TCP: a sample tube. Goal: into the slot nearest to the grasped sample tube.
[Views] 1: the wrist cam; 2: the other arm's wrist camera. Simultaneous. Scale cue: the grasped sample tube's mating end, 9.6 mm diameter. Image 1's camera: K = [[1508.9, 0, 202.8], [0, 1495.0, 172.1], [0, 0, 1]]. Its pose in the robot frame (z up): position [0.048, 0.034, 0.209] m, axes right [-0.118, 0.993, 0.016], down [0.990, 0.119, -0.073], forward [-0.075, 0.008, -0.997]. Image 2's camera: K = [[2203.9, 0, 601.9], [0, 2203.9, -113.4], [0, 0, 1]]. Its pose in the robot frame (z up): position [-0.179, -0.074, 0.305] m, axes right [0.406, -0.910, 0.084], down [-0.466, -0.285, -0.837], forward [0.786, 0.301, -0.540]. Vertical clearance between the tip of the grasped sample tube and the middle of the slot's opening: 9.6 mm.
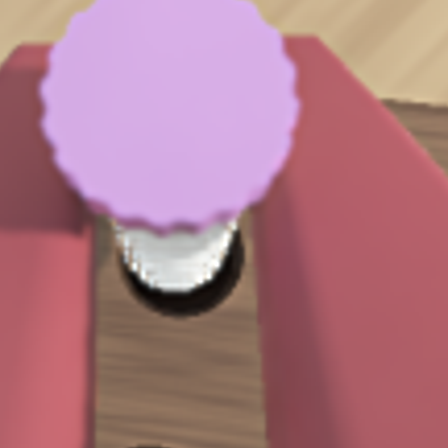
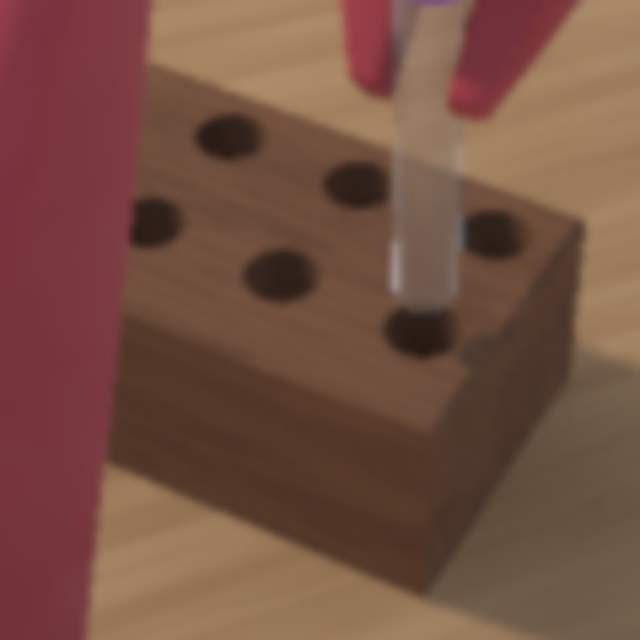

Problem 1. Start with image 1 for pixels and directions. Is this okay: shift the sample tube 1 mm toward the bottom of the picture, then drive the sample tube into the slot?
No. Tilt the sample tube's top 4 degrees toward the bottom of the picture, pivoting on its lower end. Then make that move, and slide it straight in.
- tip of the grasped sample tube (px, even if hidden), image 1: (174, 238)
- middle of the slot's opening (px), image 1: (180, 254)
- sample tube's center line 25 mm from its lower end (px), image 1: (173, 205)
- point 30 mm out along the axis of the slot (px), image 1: (181, 246)
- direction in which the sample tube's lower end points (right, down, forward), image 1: [-0.02, 0.14, 0.99]
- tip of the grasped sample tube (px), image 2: (425, 290)
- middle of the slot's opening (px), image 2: (422, 330)
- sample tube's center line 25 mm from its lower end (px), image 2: (428, 170)
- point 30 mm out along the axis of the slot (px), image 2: (430, 181)
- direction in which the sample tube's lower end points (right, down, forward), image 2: [-0.06, 0.80, 0.60]
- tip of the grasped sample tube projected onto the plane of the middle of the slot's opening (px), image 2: (422, 336)
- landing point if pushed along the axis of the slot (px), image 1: (174, 241)

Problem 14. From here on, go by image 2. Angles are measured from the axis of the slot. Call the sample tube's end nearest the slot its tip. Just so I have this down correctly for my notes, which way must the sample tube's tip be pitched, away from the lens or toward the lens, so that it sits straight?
Toward

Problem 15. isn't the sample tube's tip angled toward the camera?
no
